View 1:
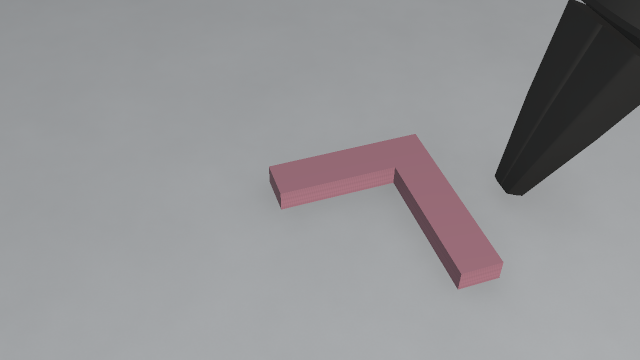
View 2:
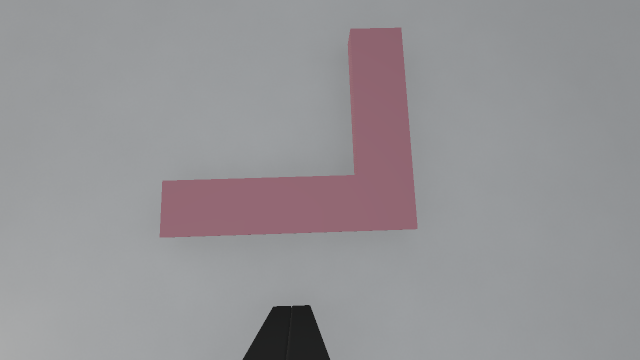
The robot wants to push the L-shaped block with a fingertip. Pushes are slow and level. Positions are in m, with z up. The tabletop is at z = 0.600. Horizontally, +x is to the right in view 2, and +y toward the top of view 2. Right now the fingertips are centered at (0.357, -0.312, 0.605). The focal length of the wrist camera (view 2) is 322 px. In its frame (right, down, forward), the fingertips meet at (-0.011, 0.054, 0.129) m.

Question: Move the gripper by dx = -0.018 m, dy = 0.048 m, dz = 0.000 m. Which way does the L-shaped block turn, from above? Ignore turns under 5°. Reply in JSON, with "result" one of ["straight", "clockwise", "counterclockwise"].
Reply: {"result": "clockwise"}

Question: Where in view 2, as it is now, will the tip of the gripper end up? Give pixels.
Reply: (251, 194)

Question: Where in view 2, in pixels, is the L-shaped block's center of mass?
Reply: (325, 164)

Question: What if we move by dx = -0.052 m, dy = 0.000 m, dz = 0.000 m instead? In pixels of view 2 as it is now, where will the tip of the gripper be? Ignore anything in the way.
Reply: (161, 315)
